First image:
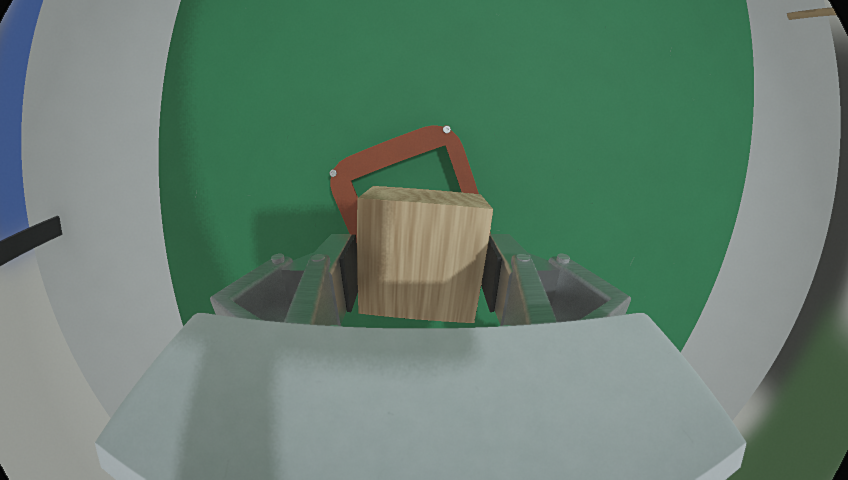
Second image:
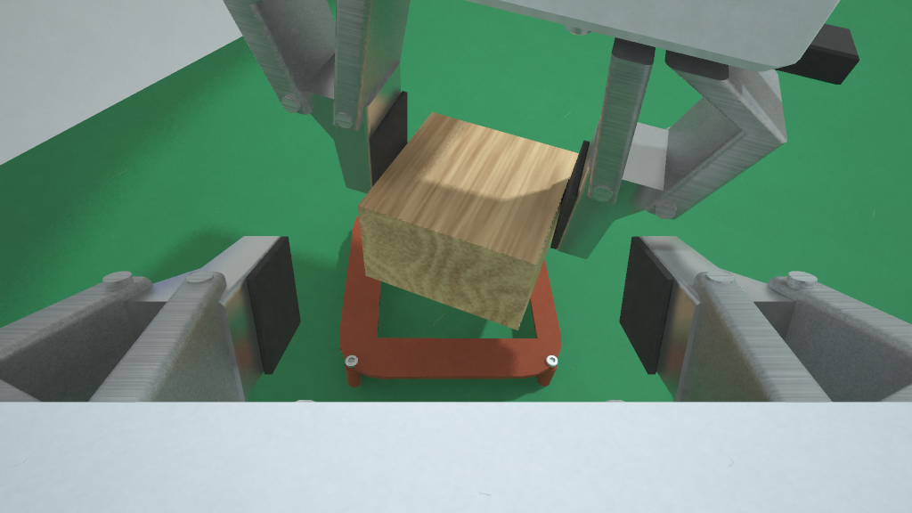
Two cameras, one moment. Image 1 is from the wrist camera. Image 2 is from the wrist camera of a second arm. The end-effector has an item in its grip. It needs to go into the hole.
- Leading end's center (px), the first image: (422, 240)
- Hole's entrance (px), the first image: (414, 209)
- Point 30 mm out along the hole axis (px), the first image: (411, 223)
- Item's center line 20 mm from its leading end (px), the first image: (421, 256)
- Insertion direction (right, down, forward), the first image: [0.03, -0.33, 0.94]
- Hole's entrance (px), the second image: (455, 275)
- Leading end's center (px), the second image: (468, 247)
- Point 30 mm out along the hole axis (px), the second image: (461, 222)
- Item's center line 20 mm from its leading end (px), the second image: (473, 204)
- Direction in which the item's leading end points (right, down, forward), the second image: [-0.07, 0.67, 0.74]
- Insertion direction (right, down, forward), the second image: [-0.08, 0.67, 0.74]
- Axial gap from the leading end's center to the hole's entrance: 28.6 mm
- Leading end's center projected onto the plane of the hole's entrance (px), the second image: (461, 297)
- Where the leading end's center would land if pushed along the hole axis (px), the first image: (423, 225)

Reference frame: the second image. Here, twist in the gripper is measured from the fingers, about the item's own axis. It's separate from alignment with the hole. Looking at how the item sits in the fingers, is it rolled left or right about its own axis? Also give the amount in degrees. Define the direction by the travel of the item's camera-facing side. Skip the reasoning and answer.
4° left

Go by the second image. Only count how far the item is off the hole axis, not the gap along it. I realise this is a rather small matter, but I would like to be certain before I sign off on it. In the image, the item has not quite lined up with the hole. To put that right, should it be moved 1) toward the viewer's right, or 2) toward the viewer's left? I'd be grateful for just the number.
2

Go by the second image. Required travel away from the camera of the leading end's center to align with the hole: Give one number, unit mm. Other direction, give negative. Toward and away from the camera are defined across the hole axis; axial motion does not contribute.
10.2

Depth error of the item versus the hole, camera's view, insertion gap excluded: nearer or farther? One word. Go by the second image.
nearer

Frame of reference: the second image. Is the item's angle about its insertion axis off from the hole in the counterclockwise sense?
No.

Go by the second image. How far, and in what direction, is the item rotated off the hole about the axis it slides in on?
24 degrees clockwise

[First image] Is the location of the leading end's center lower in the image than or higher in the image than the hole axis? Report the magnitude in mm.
9.3 mm lower

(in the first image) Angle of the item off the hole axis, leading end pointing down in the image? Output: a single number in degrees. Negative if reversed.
-1

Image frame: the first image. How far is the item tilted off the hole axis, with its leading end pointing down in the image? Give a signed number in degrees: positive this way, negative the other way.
-1

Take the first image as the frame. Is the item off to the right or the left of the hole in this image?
The right
